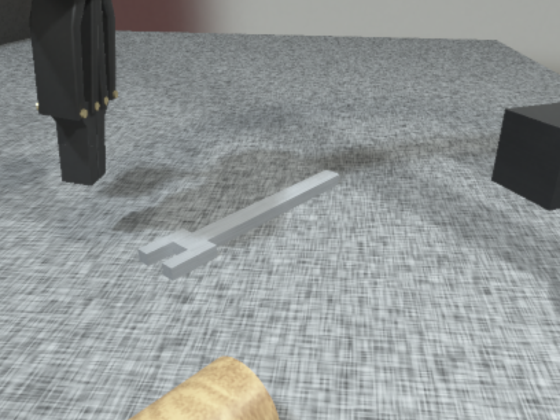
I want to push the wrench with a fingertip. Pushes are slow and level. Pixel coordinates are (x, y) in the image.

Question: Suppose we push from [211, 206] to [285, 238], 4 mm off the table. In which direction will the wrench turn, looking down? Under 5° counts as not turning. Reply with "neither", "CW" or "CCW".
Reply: CCW
